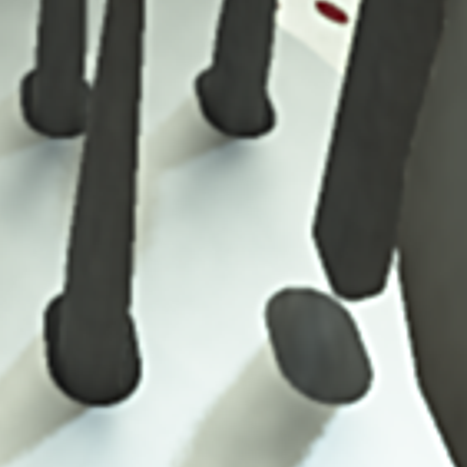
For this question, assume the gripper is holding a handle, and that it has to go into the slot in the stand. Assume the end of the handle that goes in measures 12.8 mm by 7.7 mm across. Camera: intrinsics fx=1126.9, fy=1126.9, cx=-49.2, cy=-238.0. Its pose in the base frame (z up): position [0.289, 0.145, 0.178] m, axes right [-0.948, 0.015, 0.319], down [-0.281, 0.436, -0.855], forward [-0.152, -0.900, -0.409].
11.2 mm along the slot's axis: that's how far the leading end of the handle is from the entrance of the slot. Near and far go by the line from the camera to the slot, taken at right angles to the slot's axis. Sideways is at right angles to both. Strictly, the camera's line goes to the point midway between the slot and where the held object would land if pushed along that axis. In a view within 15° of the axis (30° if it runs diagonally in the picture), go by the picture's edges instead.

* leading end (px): [343, 277]
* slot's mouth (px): [317, 342]
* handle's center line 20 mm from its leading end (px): [370, 160]
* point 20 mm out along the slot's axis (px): [342, 233]
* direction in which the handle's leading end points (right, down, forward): [-0.01, 0.90, 0.44]
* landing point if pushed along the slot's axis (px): [329, 336]

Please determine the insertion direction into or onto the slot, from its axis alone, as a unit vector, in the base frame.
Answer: [-0.31, 0.00, -0.95]

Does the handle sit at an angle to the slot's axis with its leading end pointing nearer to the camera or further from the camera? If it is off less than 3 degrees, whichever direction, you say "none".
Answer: none

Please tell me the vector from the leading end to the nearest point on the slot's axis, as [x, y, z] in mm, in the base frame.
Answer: [1.8, 0.9, -0.6]

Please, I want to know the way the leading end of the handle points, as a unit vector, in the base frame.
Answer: [-0.31, 0.00, -0.95]

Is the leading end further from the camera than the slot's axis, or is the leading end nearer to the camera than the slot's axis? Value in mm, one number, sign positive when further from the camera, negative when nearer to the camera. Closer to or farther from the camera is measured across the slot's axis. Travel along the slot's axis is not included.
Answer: 2

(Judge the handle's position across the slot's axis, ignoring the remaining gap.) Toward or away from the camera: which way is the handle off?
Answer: Away from the camera

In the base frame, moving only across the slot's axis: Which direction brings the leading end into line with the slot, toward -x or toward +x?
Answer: +x
